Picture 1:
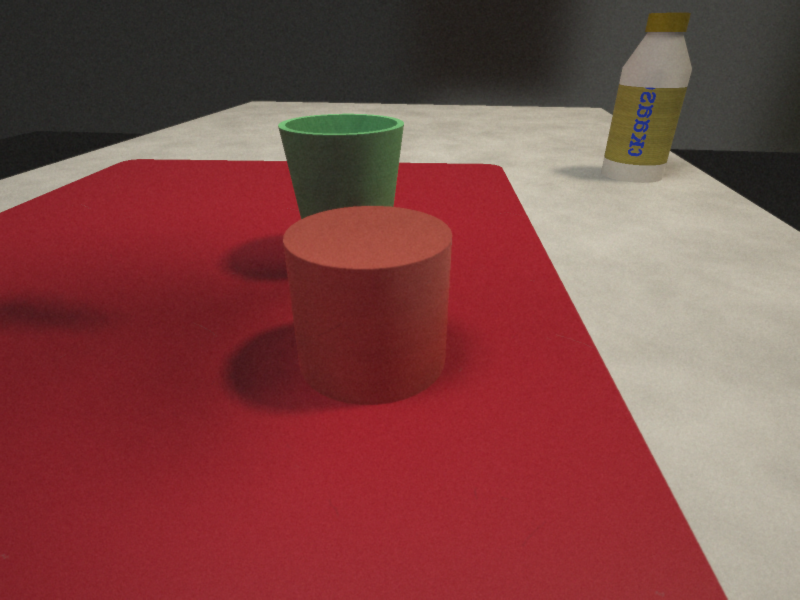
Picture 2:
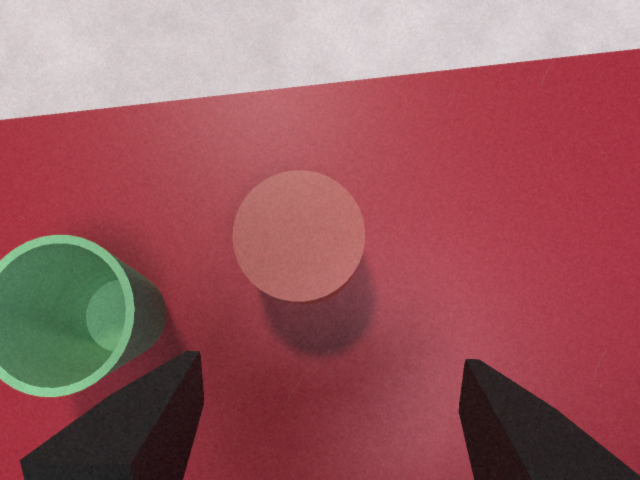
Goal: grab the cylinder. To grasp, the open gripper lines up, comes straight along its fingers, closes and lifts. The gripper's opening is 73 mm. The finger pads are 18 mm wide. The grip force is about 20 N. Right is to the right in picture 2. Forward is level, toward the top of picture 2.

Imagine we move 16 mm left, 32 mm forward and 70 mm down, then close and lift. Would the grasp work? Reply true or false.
false

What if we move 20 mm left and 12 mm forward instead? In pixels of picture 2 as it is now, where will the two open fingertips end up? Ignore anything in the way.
(135, 334) and (389, 342)

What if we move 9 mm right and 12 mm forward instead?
(236, 333) and (493, 341)

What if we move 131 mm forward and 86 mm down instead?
(254, 75) and (408, 78)

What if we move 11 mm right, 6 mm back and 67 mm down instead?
(268, 373) and (449, 379)
